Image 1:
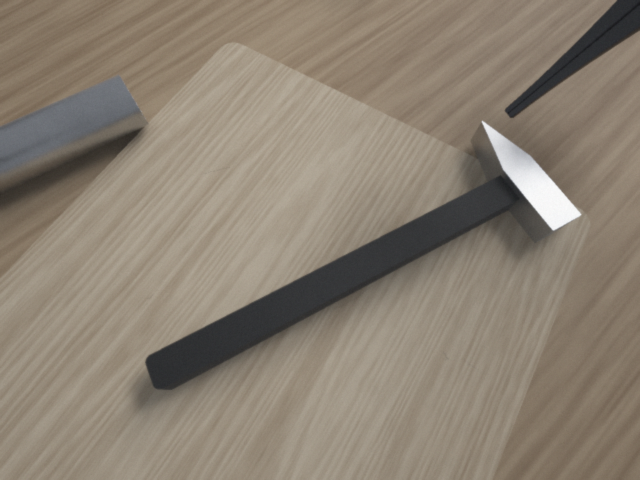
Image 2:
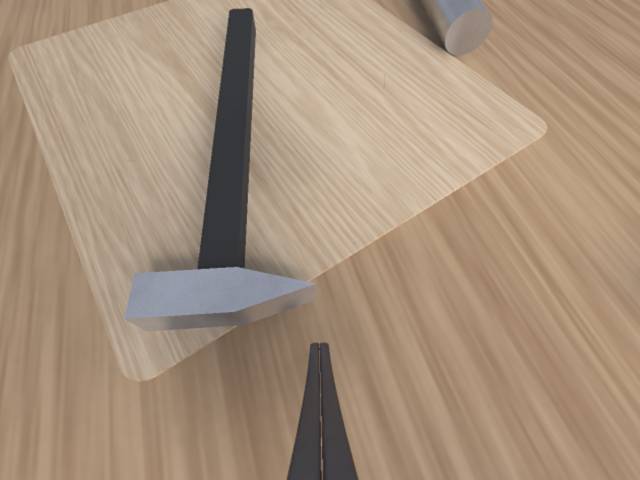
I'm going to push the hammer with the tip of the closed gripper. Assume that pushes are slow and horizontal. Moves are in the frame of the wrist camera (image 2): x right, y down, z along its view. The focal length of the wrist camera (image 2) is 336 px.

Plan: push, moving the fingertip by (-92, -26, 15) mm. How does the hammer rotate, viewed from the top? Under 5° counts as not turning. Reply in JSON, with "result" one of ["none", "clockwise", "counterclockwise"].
{"result": "clockwise"}

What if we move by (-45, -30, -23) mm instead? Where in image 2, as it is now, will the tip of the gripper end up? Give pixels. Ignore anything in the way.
(197, 285)

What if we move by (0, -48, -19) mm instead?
(319, 236)

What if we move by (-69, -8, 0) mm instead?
(161, 328)

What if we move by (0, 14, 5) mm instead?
(320, 374)

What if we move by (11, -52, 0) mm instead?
(344, 227)
